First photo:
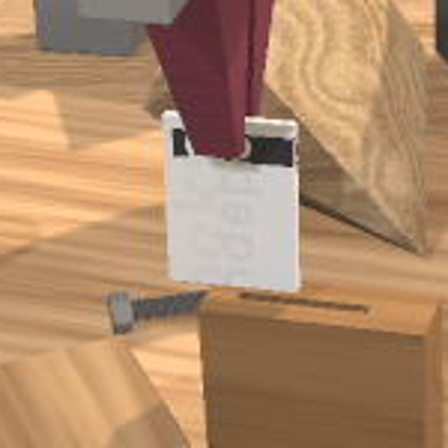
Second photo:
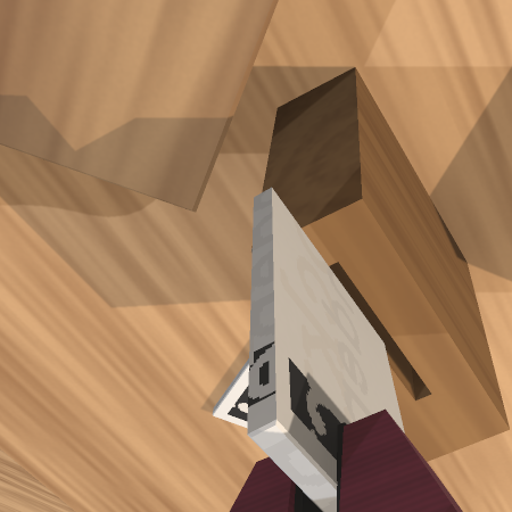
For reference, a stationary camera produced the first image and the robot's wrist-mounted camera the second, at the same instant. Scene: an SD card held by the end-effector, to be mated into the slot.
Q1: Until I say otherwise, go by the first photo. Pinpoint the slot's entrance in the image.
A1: (302, 302)
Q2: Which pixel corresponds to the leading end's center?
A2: (234, 284)
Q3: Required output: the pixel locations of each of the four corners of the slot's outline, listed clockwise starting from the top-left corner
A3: (240, 292), (370, 306), (366, 313), (236, 298)
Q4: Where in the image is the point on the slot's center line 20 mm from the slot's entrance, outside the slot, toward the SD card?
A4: (298, 204)
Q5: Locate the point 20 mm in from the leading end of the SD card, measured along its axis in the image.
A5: (231, 181)
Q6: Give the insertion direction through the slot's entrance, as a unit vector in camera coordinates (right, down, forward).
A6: [0.05, 0.82, 0.57]
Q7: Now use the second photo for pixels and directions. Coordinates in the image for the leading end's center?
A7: (324, 275)
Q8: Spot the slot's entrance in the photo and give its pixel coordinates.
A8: (379, 336)
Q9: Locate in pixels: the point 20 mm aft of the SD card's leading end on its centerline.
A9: (341, 406)
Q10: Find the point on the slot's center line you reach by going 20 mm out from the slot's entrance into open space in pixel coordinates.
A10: (389, 476)
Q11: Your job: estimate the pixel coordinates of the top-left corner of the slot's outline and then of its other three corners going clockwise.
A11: (319, 270), (338, 261), (432, 394), (415, 400)
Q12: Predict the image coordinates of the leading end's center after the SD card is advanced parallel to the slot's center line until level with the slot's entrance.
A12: (324, 263)
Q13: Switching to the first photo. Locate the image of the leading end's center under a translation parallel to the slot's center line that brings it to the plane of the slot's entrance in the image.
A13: (234, 295)
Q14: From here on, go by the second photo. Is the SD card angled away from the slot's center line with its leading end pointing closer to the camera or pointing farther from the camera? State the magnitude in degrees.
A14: farther, 3°
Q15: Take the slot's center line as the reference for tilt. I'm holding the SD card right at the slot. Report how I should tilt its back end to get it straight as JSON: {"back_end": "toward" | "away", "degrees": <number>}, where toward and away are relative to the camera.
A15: {"back_end": "away", "degrees": 3}
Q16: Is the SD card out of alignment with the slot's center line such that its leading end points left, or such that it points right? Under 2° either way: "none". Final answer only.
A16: left
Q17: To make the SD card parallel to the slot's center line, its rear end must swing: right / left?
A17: left
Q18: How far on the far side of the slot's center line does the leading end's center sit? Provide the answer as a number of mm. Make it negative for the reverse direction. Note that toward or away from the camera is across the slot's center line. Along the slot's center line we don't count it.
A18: -11.2
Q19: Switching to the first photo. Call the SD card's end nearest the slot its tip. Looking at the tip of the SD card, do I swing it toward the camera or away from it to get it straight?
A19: Away
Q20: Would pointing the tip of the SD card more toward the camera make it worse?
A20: Yes
